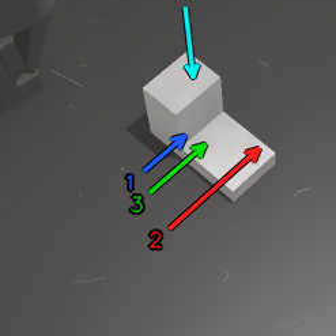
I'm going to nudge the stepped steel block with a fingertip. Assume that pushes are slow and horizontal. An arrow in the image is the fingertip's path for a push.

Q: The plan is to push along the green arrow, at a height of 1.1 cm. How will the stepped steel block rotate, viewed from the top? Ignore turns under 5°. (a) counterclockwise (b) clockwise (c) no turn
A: a
